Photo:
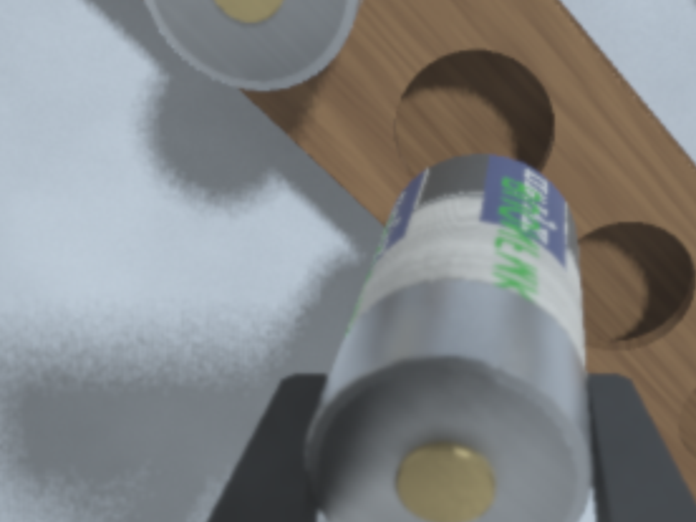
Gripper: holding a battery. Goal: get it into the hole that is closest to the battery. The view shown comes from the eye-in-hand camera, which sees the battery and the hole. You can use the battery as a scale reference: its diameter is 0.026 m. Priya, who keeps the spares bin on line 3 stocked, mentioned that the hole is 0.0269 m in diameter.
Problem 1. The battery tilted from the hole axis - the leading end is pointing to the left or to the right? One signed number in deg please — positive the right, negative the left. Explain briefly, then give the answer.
Leading end at (481, 245)
50 mm back along its center line: (446, 480)
If it were straight, that would be at (495, 482)
The difference has a component of 49.4 px to the left
At about 11.1 px/mm, that's 49.4 / 11.1 = 4.5 mm
Its tail end leans asin(4.5 / 50) = 5° that way, so its leading end points to the right
Answer: 5
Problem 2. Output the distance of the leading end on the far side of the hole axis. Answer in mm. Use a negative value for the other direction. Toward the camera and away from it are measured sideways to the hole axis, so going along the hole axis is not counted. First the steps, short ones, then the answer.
Leading end at (481, 245), hole at (474, 132)
Gap along the axis ≈ 36.5 mm
Pushed straight in, it lands at (475, 154)
Its miss has a component of 21.7 px further from the camera
Scale that way ≈ 5.8 px/mm
Offset = 21.7 / 5.8 = 3.7 mm
Answer: 3.7
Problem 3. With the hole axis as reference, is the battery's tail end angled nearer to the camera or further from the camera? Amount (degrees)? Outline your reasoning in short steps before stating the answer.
Leading end at (481, 245)
50 mm back along its center line: (446, 480)
If it were straight, that would be at (495, 482)
The difference has a component of 3.7 px nearer to the camera
At about 8.62 px/mm, that's 3.7 / 8.62 = 0.4 mm
Its tail end leans asin(0.4 / 50) = 0° that way
Answer: 0°
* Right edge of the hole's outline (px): (555, 126)
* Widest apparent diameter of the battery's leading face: 191 px
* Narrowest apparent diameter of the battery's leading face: 174 px
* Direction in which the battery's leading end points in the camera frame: [0.09, -0.54, 0.84]
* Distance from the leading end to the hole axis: 3.7 mm
